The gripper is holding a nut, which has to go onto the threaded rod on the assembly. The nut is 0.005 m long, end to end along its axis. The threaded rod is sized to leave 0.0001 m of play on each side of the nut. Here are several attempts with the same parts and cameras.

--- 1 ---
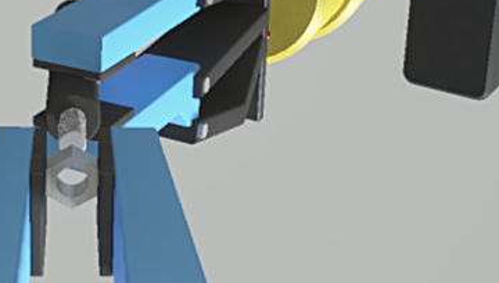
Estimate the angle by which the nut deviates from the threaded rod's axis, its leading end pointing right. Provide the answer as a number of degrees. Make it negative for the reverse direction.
0.0
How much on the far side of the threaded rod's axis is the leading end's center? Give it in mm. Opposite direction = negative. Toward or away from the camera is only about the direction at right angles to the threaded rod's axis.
0.0
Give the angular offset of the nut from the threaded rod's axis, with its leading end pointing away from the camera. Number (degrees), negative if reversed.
0.0
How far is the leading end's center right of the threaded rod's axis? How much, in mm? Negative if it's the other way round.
0.0
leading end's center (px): (72, 169)
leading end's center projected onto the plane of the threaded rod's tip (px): (72, 144)

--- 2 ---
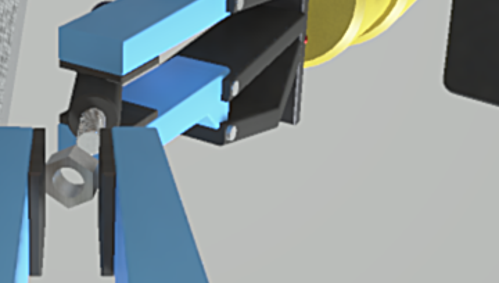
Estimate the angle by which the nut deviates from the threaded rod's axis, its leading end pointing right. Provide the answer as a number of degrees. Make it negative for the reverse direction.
10.7
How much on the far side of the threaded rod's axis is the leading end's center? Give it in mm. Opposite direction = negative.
-3.6
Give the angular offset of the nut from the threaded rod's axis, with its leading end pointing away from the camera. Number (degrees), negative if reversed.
-3.0
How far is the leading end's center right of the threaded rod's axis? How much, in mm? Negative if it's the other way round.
-1.9
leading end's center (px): (75, 169)
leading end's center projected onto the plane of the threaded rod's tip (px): (83, 127)

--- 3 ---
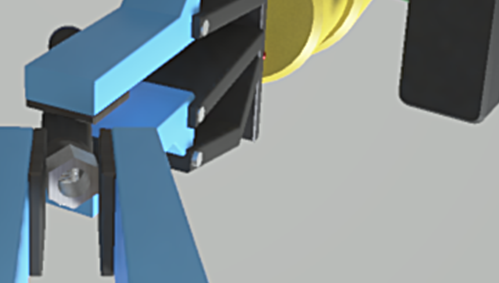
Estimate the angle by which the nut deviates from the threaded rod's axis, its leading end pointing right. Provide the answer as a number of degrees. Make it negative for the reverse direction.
-10.5
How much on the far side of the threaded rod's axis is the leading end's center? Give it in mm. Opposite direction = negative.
-10.5
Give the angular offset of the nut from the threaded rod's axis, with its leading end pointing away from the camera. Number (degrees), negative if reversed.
-2.6
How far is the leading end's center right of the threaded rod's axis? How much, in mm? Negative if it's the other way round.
0.9
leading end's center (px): (69, 169)
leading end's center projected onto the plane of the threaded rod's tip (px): (69, 147)

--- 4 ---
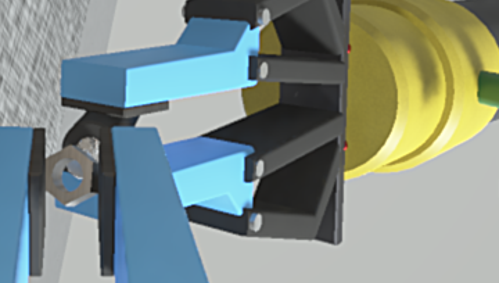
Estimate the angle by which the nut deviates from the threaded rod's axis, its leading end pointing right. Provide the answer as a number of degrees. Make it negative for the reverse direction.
10.9
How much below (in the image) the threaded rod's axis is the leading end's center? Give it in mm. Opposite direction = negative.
1.5
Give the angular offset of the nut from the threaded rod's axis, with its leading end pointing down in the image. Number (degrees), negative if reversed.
16.6
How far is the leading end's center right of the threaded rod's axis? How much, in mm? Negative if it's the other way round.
-0.1
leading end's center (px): (76, 176)
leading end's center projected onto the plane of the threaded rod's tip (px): (80, 171)

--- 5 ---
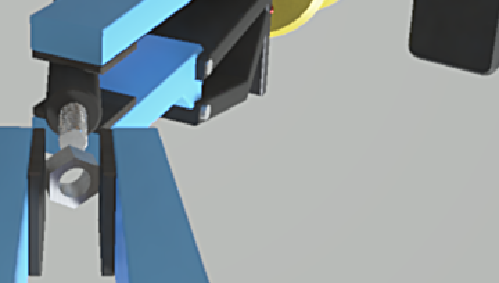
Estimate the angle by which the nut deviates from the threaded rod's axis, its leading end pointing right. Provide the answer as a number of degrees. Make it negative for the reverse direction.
-14.6
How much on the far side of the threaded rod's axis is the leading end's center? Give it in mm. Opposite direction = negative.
1.1
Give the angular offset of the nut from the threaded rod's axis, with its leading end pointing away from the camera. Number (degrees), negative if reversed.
-0.4
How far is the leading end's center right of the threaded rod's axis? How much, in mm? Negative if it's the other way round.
-0.9
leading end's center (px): (68, 169)
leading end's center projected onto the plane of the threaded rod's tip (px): (68, 147)

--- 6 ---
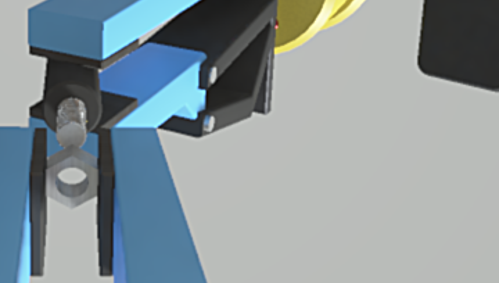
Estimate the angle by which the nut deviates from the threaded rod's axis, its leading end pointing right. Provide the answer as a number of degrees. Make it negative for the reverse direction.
0.0
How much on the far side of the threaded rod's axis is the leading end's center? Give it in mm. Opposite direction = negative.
6.9
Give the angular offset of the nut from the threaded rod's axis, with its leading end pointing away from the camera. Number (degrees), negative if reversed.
-0.6
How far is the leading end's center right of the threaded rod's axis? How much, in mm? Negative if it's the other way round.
0.2
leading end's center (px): (72, 169)
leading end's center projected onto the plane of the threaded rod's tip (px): (72, 169)

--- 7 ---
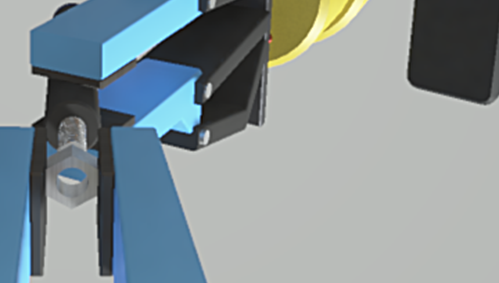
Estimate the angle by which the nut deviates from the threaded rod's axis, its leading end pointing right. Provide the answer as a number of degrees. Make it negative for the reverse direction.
0.2
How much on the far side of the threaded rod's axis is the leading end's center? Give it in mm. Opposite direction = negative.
0.0
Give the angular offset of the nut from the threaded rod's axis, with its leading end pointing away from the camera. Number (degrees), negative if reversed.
0.0
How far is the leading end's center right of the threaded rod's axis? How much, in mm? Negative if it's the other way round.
0.0
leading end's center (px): (72, 169)
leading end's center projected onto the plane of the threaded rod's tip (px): (72, 154)

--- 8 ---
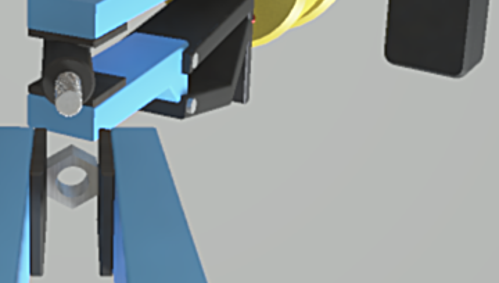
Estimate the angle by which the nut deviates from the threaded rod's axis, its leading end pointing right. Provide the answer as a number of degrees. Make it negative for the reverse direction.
-1.8
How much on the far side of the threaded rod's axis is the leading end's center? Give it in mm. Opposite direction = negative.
6.4
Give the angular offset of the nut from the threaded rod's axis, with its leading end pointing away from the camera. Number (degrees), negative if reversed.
1.3
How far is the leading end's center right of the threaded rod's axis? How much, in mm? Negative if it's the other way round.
0.0
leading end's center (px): (71, 170)
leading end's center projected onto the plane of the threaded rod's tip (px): (69, 131)
